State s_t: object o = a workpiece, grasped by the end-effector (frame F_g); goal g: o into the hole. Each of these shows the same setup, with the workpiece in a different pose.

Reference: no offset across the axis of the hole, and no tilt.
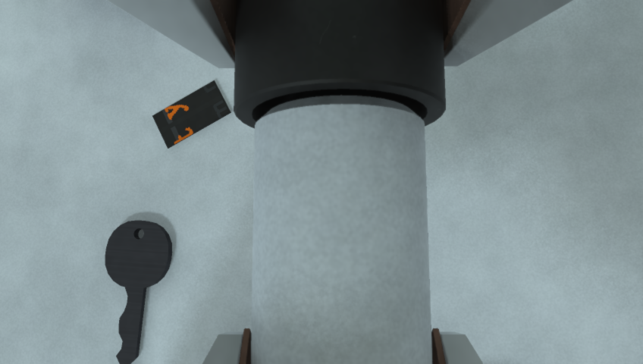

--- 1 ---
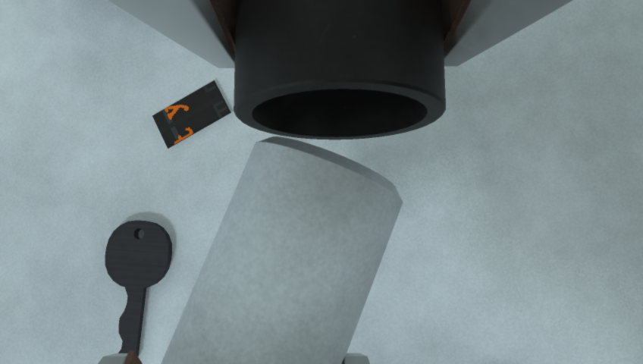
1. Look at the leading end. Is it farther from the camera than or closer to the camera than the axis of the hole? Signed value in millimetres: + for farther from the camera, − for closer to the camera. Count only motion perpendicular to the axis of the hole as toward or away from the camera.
6.0
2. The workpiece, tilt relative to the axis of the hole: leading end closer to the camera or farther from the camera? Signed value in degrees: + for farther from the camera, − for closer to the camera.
1
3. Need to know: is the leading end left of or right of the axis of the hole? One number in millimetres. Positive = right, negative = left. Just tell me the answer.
-1.4
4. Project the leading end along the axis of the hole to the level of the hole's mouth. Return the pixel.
(331, 125)
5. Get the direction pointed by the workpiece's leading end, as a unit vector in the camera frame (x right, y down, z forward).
[0.37, -0.92, 0.12]
